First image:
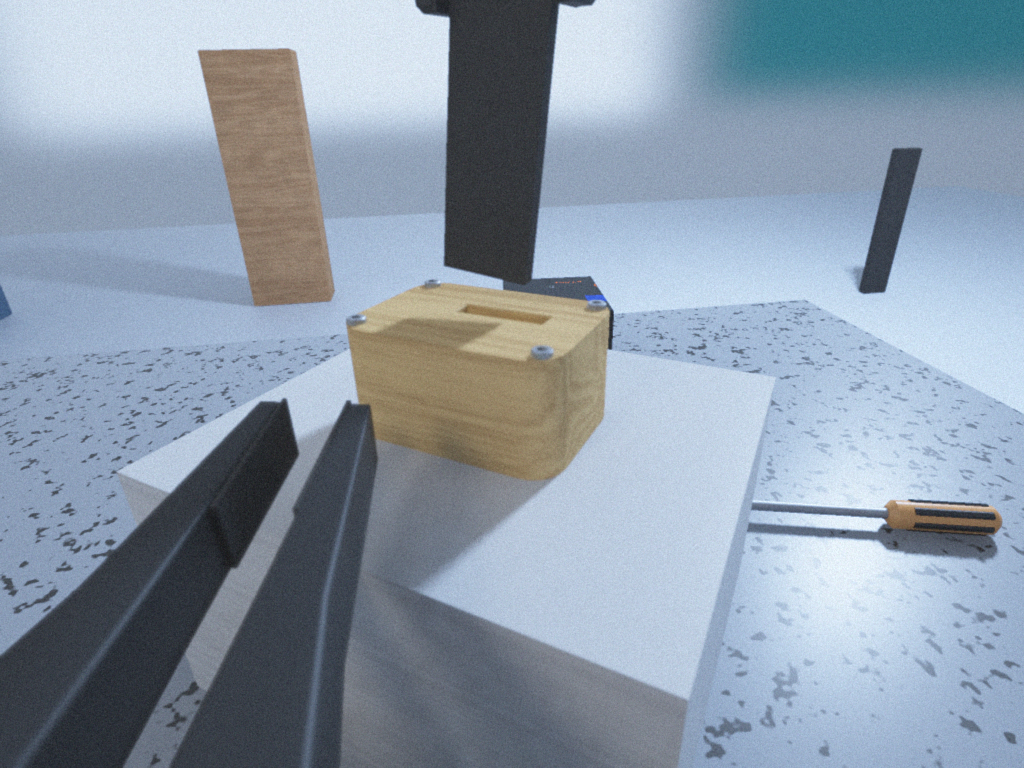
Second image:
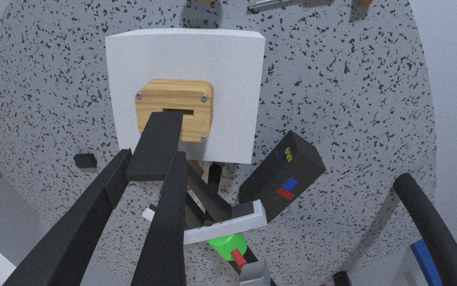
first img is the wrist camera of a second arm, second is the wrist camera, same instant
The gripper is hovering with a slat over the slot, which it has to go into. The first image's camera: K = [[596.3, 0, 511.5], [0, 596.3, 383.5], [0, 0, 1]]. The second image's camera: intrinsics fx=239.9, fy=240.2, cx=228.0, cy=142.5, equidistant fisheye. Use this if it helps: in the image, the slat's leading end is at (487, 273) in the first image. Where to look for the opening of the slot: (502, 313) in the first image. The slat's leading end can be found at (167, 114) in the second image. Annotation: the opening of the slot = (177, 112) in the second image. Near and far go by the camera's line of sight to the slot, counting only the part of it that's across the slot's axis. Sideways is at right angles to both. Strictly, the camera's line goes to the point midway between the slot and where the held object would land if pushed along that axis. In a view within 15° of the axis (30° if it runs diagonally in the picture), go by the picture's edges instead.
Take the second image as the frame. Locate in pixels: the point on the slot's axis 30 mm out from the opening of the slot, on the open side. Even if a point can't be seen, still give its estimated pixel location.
(169, 127)

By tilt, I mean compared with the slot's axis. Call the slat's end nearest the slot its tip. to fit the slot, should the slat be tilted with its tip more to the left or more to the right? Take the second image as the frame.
right

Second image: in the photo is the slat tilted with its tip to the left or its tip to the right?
left

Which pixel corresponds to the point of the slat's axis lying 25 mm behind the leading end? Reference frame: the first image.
(492, 193)

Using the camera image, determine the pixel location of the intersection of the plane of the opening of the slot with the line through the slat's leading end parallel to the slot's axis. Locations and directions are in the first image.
(488, 307)

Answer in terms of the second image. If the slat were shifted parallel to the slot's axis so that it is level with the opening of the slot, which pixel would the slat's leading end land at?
(170, 109)

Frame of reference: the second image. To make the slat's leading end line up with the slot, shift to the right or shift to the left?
right

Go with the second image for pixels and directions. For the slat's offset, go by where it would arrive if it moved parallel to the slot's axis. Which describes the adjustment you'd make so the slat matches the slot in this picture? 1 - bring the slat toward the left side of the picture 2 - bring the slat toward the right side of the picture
2

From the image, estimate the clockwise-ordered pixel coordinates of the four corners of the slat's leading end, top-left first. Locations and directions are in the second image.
(151, 111), (182, 110), (183, 116), (152, 117)

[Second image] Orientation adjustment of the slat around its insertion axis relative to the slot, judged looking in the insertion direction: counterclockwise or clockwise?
clockwise

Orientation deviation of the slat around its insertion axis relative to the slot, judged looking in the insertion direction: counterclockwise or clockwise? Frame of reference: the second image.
counterclockwise

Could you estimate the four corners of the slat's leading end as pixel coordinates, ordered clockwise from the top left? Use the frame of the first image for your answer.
(443, 266), (452, 261), (531, 280), (524, 285)

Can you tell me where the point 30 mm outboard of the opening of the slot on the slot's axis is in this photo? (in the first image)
(498, 217)

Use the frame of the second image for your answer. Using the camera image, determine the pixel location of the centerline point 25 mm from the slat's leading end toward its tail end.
(163, 126)

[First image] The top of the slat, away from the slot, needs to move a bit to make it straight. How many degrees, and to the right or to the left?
6° to the left
